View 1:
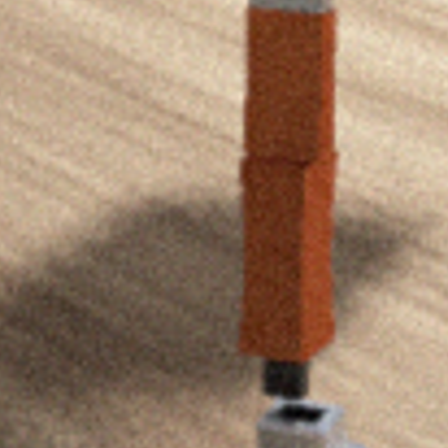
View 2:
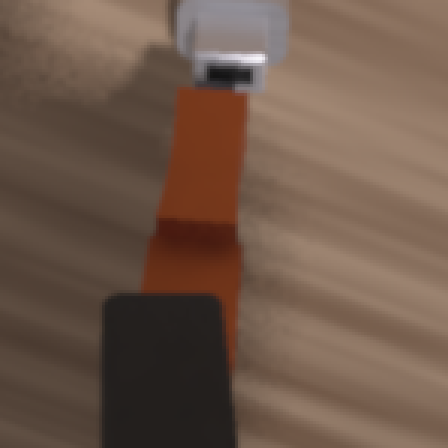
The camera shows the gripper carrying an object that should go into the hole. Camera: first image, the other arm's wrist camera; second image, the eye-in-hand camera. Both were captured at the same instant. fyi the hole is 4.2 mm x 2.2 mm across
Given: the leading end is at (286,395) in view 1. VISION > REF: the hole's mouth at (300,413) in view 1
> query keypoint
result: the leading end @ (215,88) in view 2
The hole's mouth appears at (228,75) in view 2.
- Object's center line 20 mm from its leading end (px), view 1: (289,189)
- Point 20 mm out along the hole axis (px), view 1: (282,225)
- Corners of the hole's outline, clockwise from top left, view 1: (285,403), (325,410), (315,423), (274,416)
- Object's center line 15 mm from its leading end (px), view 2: (203,188)
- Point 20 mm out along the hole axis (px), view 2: (215,245)
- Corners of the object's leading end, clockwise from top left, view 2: (195,79), (235,82), (234,97), (195,94)
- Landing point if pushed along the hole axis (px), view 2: (216,74)
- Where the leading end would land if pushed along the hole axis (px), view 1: (288,411)
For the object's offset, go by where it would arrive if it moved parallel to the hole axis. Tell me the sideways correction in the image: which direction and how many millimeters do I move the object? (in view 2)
Right, 1.2 mm
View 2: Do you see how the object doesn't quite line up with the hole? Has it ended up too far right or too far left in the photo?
It's ended up too far left.
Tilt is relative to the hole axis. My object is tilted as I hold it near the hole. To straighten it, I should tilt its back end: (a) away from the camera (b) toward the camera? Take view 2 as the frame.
a
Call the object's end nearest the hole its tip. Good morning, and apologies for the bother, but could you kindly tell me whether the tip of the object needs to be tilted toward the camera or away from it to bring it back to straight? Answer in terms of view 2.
Toward
